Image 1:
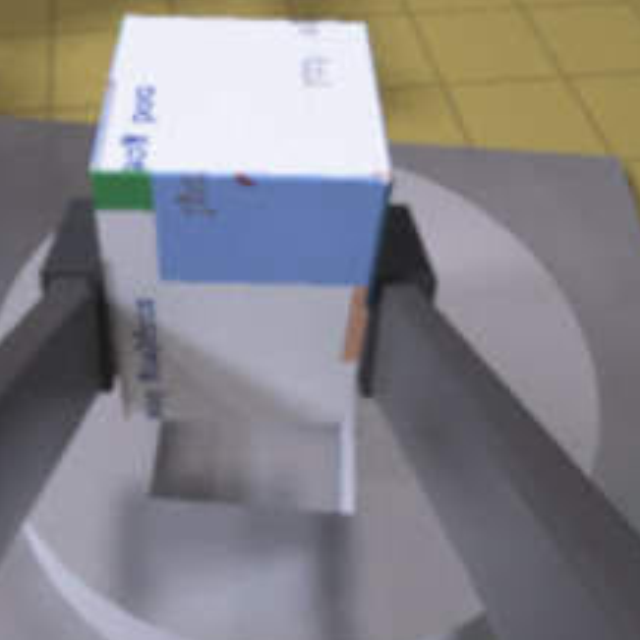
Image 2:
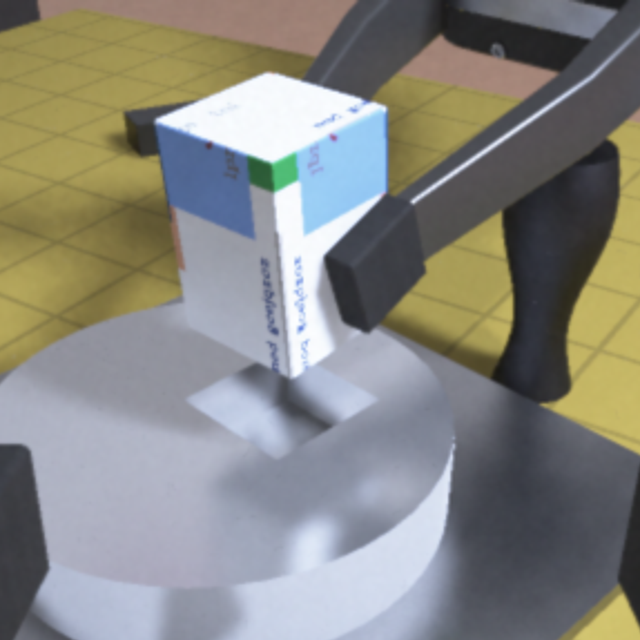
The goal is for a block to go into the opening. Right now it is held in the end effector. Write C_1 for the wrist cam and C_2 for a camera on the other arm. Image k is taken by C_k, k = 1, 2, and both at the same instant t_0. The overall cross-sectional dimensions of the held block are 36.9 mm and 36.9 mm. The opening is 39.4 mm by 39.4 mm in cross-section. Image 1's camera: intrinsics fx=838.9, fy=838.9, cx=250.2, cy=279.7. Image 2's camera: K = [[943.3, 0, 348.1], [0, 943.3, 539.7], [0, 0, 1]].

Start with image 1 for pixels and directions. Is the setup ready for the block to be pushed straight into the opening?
No. Swing the block's back end 3 deg towards the camera, pivoting on its bottom. Twist it 4 deg clockwise, as seen from its back end. Shift the block 5 mm right. Then slide it straight in.
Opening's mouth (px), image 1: x=257, y=416
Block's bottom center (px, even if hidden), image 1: x=237, y=337
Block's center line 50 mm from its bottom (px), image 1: x=243, y=107
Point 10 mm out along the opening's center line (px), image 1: x=259, y=390
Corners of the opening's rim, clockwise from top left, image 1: x=174, y=333, x=351, y=345, x=354, y=513, x=148, y=498
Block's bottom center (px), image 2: x=288, y=321
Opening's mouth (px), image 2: x=281, y=399
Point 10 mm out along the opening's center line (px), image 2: x=280, y=369
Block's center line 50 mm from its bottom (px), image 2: x=271, y=128
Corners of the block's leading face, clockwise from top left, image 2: x=191, y=328, x=286, y=272, x=385, y=315, x=291, y=378
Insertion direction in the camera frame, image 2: [-0.01, 0.73, 0.68]
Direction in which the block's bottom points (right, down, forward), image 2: [0.03, 0.71, 0.71]
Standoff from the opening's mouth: 27 mm
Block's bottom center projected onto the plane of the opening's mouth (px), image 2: x=292, y=406
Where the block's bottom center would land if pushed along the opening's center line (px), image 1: x=235, y=413
